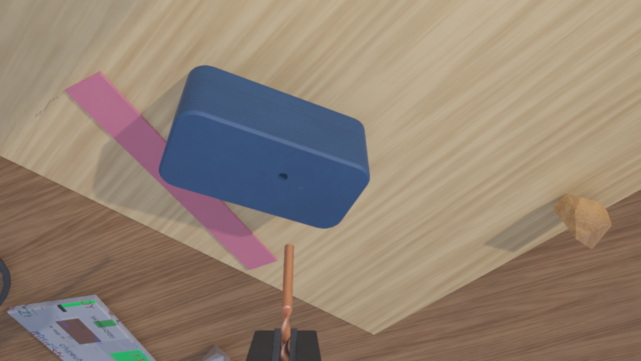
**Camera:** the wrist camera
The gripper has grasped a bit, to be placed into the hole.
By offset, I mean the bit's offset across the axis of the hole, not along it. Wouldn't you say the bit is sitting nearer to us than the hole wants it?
Yes
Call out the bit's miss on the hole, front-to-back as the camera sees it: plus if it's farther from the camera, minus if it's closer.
-2 mm
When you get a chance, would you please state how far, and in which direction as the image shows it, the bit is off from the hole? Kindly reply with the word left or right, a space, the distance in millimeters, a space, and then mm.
right 3 mm
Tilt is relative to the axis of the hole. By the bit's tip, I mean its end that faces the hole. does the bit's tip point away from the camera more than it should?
yes
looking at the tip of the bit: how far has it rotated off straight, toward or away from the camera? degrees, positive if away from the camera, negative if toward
+3°
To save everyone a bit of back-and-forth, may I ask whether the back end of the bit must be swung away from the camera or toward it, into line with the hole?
Away
